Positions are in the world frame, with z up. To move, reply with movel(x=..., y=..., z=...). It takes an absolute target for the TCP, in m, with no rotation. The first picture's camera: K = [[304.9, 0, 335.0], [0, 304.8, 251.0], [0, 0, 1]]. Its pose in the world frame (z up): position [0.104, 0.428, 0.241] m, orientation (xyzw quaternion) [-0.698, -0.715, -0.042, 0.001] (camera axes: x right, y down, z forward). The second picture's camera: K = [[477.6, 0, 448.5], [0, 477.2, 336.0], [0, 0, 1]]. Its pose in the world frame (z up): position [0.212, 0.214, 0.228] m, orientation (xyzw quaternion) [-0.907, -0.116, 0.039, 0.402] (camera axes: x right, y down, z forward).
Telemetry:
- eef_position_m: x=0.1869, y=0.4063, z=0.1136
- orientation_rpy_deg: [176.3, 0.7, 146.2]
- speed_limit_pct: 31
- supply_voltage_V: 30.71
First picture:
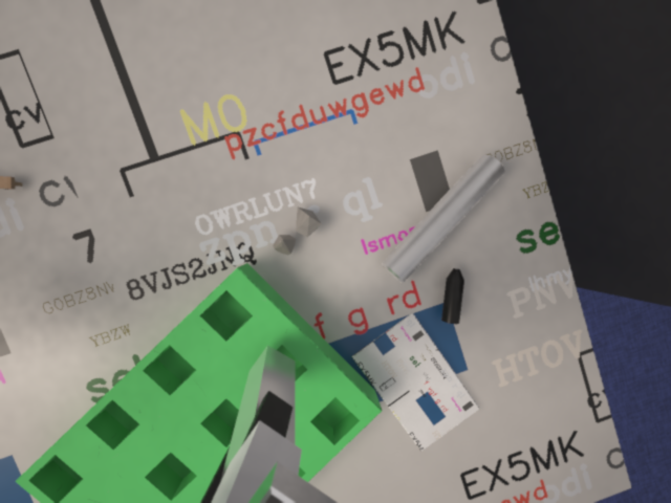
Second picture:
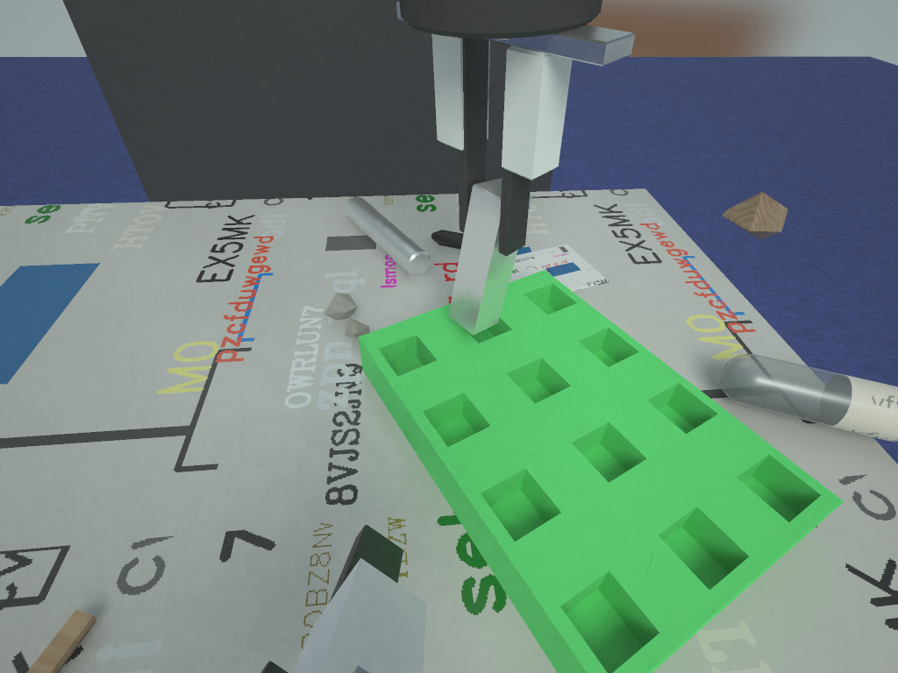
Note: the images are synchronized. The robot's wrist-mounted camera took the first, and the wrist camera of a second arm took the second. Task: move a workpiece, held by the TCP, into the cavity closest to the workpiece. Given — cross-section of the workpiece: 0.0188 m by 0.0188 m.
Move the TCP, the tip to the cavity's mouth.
movel(x=0.1922, y=0.4112, z=0.1080)
